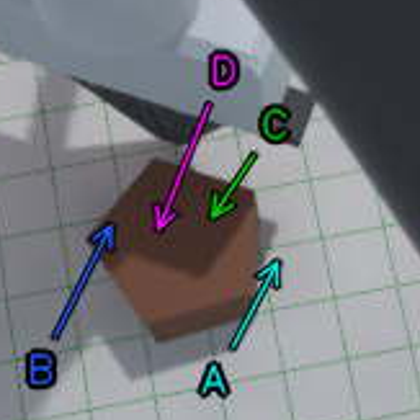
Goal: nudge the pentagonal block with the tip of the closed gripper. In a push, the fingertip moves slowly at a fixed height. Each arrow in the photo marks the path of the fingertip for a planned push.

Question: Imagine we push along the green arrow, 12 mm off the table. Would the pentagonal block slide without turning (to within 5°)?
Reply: Yes.
